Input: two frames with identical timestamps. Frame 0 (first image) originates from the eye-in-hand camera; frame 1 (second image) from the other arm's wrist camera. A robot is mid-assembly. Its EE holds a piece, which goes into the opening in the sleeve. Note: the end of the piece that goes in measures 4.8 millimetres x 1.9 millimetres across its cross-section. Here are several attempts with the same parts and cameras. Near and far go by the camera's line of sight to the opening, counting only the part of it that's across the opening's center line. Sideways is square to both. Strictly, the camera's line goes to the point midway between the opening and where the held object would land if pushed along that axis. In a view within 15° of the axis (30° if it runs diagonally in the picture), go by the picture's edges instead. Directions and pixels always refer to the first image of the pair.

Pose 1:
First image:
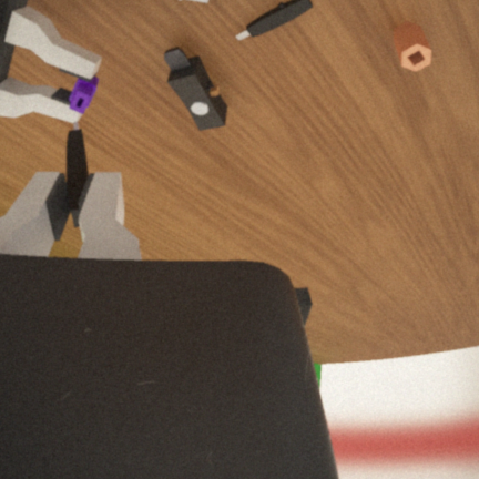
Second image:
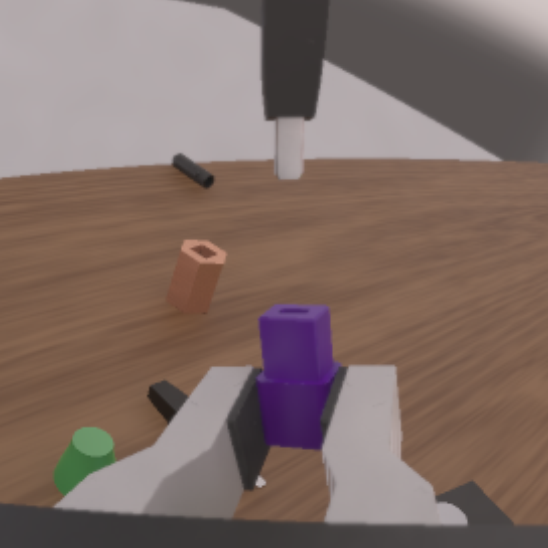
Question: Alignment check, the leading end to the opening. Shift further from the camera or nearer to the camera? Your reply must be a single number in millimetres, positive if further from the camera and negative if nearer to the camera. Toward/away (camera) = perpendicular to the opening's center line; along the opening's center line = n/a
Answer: -0.1
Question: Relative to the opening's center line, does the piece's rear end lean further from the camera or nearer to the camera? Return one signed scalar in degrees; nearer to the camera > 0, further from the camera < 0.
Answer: -1
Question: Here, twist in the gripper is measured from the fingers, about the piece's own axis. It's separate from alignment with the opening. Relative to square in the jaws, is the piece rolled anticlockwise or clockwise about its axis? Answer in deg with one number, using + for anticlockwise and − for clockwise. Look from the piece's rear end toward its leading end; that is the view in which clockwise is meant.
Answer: -1

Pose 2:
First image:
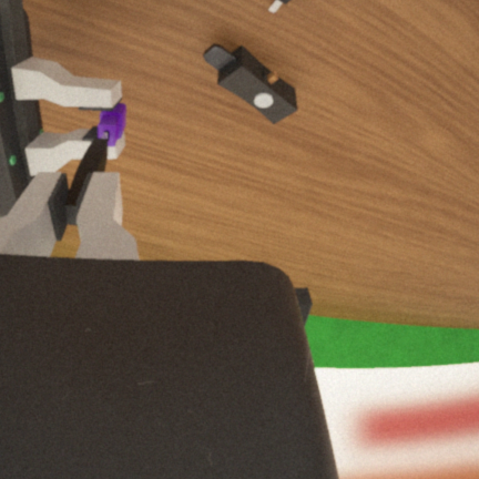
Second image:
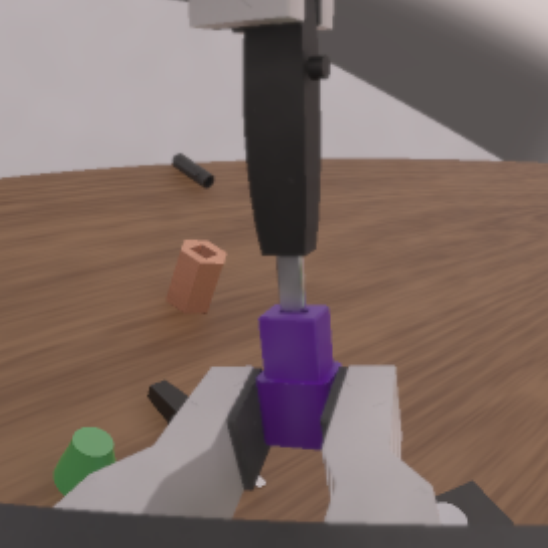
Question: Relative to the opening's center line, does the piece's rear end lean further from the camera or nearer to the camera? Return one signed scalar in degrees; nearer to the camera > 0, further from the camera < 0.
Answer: 0
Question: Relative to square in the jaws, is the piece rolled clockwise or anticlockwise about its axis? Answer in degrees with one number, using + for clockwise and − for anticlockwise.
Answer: 6
